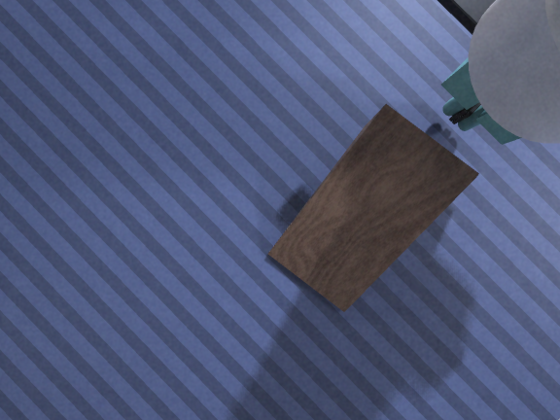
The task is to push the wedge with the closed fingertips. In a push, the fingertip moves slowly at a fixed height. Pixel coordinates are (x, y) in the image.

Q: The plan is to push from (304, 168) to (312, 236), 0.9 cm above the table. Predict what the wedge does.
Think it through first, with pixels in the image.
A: In the image, it goes mostly down.
The center of mass is at (374, 198).
The push's line passes left of the center of mass.
Pushing down, left of the center of mass, turns it counterclockwise.
Answer: It slides, and turns counterclockwise by about 25° (seen from above).
